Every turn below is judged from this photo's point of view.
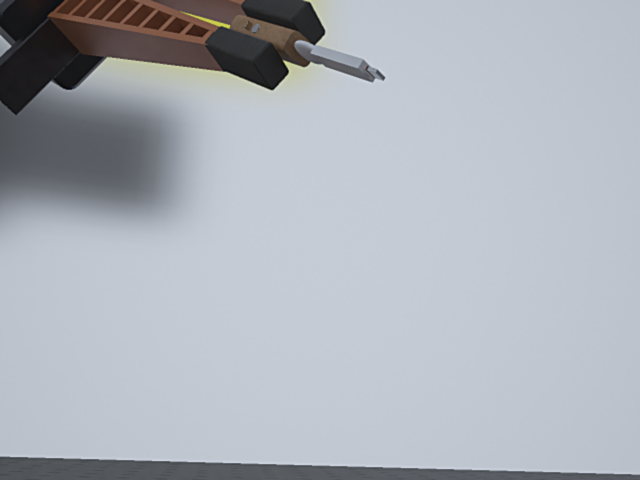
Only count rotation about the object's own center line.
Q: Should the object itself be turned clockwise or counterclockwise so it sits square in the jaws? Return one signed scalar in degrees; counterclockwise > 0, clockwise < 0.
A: -15

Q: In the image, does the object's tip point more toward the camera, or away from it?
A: toward
